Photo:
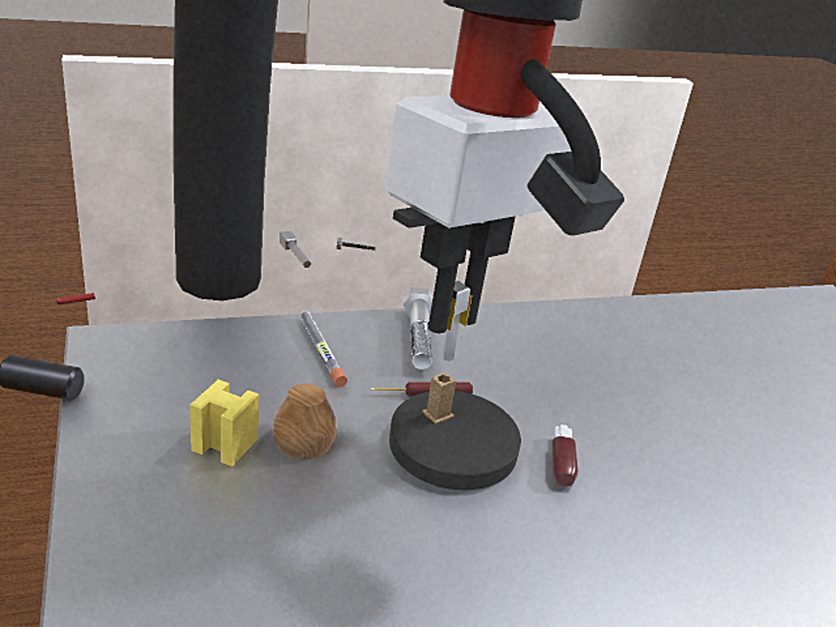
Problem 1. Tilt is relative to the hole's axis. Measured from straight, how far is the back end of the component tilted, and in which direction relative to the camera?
5.8°, toward the camera
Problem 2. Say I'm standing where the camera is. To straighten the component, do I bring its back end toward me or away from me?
Away
